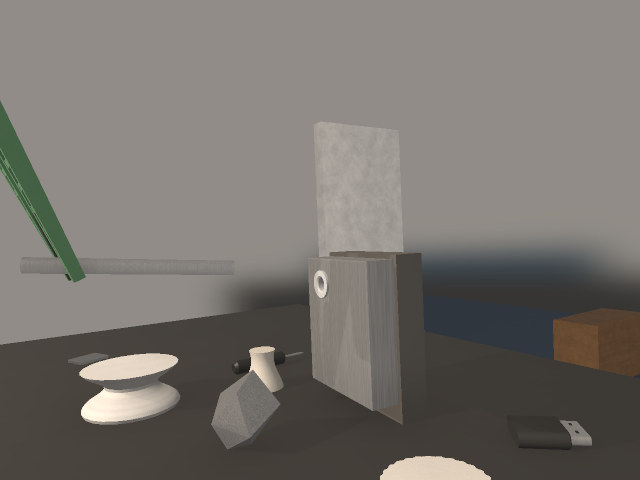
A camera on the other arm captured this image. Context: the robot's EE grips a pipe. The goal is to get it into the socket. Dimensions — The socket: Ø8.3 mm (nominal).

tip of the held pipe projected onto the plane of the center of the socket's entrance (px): [319, 261]
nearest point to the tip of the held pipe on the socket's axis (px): [234, 292]
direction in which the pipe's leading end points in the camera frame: [0.95, 0.03, 0.32]
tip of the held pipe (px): [233, 267]
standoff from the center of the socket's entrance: 0.0539 m
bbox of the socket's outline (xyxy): [317, 277, 323, 290]
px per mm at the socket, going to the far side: 0.8
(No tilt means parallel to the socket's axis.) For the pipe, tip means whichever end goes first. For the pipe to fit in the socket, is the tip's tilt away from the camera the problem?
No
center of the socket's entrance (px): [320, 284]
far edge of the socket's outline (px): [317, 284]
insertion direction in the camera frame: [0.88, -0.04, 0.47]
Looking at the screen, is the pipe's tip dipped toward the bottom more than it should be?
Yes
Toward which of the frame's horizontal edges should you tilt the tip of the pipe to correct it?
Toward the top edge
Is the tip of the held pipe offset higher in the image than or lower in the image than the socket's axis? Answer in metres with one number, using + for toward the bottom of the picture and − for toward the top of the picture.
-0.0139
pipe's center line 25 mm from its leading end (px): [186, 267]
